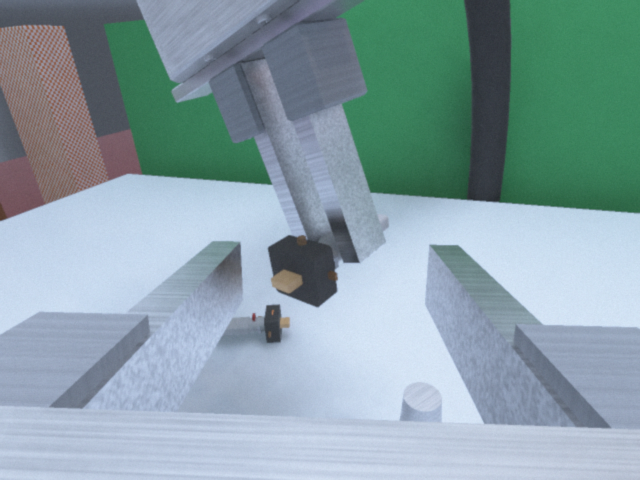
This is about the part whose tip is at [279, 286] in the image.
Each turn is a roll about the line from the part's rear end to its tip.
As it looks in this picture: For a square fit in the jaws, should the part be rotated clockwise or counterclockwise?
counterclockwise
